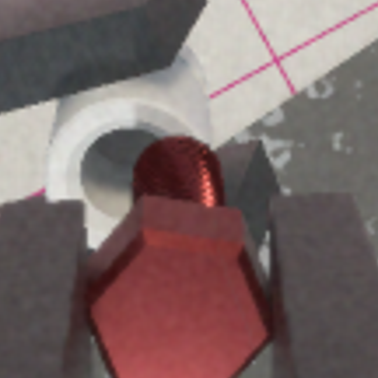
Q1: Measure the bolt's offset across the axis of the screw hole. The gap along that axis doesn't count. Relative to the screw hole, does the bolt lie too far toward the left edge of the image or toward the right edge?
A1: It lies too far toward the right edge.
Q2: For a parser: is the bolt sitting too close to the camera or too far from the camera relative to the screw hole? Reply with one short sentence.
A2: It is too close to the camera.
